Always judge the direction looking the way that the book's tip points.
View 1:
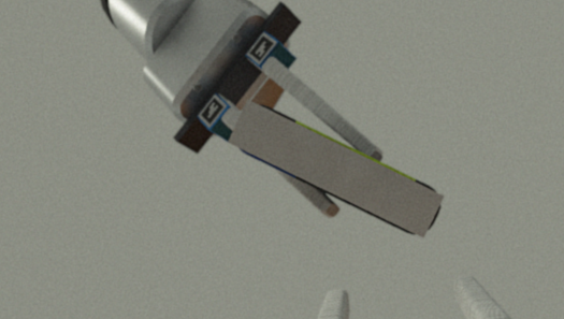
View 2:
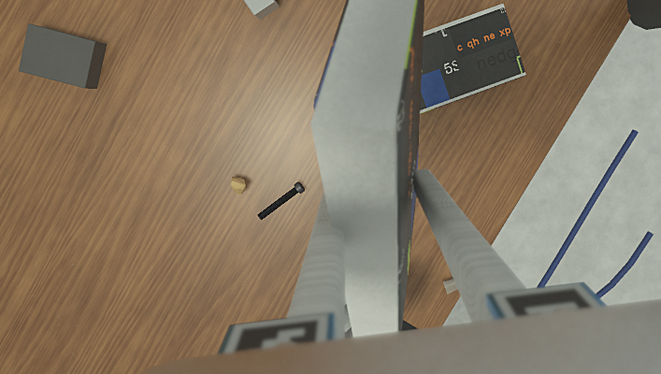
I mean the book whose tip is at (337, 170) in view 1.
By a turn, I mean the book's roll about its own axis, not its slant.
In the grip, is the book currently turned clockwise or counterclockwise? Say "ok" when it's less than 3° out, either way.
clockwise
